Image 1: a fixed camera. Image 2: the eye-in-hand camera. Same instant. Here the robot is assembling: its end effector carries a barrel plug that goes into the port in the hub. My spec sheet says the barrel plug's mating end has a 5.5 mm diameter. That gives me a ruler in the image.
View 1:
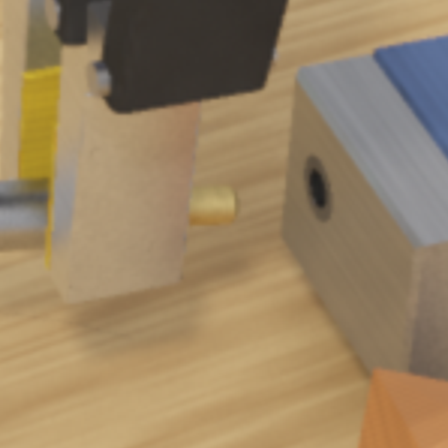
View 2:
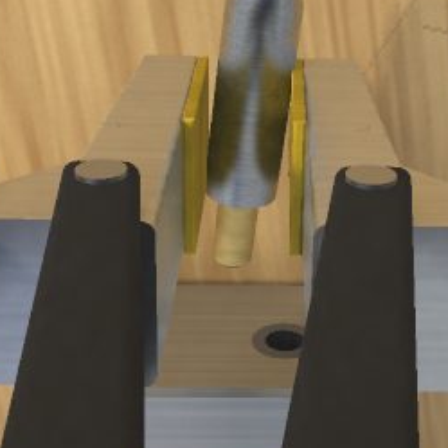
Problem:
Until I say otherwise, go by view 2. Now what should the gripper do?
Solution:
Tilt the barrel plug's back end 7° left and 5° away from the camera, pivoting on its tip. Shift the barrel plug 7.7 mm right and 6.8 mm away from the camera. Then push it straight in.
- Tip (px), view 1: (234, 204)
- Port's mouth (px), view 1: (318, 188)
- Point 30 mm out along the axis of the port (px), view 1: (121, 229)
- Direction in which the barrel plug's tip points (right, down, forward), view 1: [0.91, -0.04, 0.41]
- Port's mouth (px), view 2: (284, 340)
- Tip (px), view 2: (231, 260)
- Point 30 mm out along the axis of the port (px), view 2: (287, 151)
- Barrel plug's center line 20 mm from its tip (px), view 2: (248, 129)
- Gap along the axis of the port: 16.5 mm
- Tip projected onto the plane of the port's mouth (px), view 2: (231, 366)
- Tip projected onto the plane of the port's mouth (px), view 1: (343, 181)
